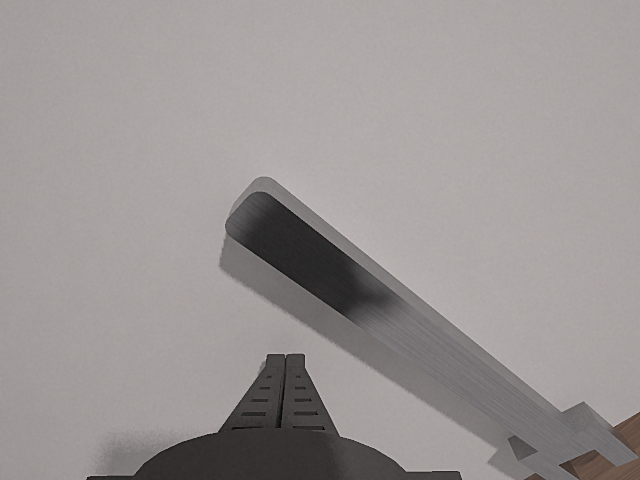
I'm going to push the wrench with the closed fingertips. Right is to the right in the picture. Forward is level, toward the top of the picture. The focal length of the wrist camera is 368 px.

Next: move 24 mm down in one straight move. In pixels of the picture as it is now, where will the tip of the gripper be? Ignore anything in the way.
(289, 318)

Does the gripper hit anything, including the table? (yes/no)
yes

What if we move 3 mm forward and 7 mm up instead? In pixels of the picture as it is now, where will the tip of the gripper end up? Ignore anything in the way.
(284, 370)

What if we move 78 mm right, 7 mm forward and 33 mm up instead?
(529, 427)
